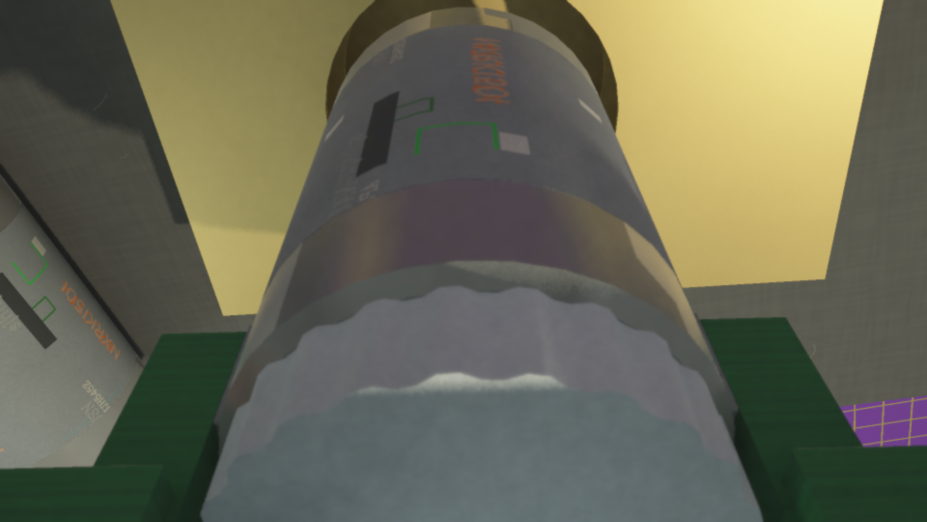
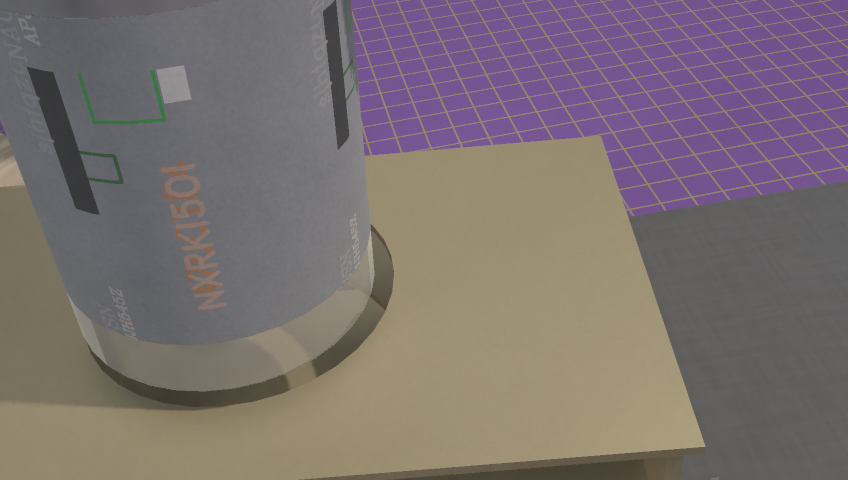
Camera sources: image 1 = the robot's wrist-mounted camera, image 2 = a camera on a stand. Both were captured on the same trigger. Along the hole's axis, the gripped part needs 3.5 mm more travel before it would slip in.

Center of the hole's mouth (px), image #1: (471, 120)
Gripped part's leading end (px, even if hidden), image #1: (467, 142)
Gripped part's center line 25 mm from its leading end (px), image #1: (468, 196)
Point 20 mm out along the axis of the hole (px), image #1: (468, 159)
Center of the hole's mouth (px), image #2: (240, 286)
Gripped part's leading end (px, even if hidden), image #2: (230, 286)
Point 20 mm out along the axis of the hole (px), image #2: (220, 212)
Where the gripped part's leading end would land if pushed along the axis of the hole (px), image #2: (233, 298)
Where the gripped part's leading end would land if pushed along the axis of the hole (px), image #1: (467, 135)
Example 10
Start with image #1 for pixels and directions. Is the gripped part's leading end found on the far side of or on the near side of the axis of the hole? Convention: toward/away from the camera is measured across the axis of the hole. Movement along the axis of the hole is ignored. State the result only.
Far side
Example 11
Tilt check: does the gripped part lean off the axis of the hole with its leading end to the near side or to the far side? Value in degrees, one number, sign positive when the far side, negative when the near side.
0
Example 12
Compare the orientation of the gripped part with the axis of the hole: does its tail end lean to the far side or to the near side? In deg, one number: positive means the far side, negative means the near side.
0
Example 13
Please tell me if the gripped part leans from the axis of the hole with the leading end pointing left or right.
Left
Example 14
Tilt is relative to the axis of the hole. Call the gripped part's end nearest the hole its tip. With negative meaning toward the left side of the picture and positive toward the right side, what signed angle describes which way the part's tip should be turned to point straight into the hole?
+2°
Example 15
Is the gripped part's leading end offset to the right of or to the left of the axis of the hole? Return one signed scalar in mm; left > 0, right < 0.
+0.5
